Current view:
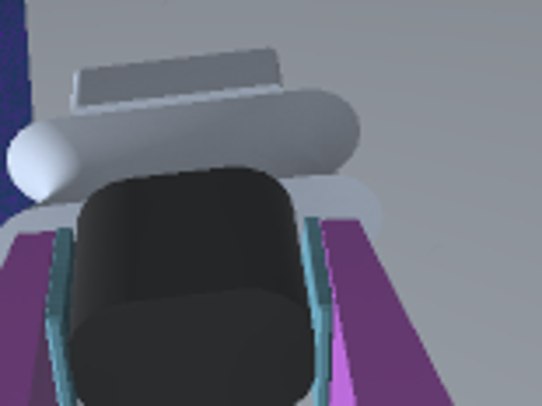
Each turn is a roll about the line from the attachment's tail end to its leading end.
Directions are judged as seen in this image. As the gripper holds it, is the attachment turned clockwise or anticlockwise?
Anticlockwise
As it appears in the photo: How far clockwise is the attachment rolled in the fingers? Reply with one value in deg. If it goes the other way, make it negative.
-4.5
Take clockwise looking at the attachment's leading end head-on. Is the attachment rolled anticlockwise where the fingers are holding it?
No
